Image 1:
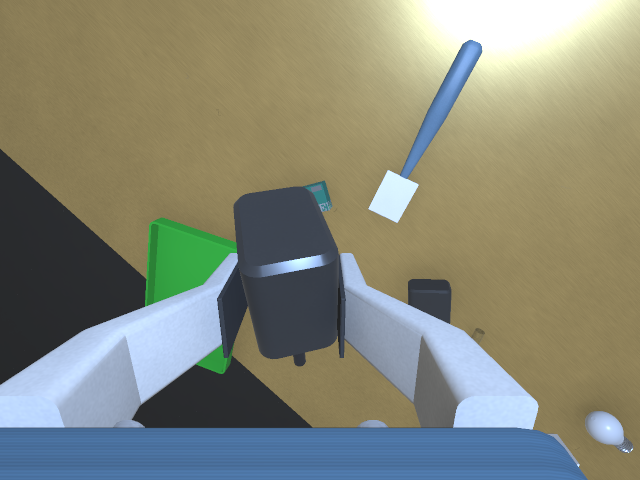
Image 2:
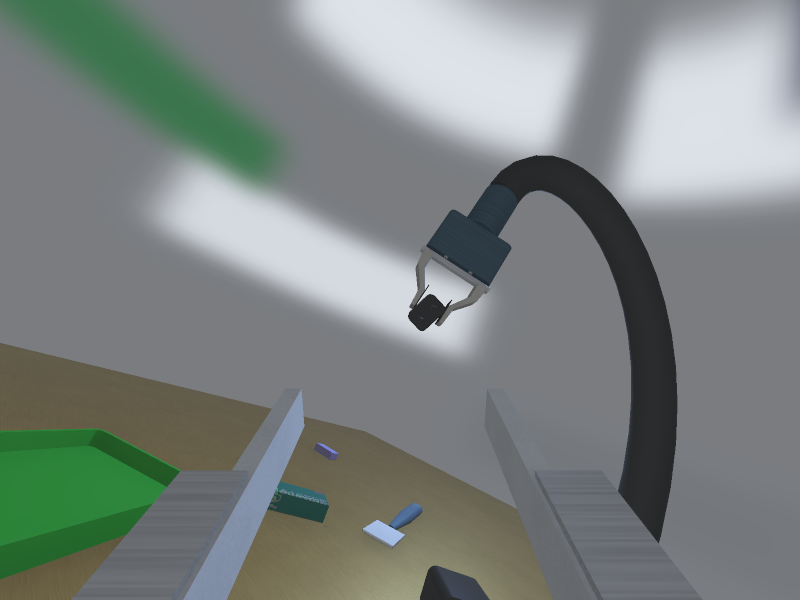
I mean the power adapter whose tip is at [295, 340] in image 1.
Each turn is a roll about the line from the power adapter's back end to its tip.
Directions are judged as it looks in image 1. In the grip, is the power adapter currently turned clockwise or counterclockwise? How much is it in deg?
14° counterclockwise
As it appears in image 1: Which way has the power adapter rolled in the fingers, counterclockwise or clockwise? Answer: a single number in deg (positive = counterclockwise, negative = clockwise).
14
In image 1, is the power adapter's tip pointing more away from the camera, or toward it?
away
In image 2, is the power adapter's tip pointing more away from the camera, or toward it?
toward
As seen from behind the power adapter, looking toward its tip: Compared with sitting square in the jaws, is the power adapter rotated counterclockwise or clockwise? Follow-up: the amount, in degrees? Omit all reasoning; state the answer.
14° counterclockwise
